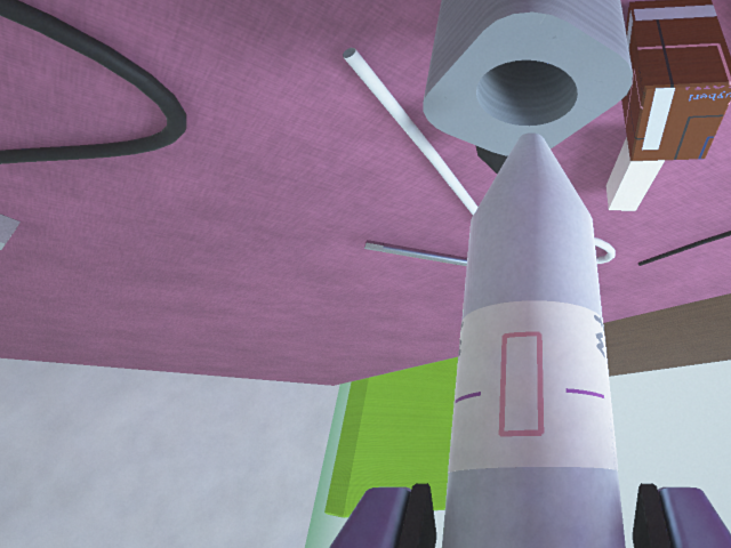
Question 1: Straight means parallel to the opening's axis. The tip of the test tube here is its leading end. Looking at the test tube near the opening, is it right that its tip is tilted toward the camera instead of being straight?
No

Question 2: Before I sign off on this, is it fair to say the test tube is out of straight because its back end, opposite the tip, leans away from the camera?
No

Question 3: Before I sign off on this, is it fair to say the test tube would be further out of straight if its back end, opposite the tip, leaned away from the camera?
No

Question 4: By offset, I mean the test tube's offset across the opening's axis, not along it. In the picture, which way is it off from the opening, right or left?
right
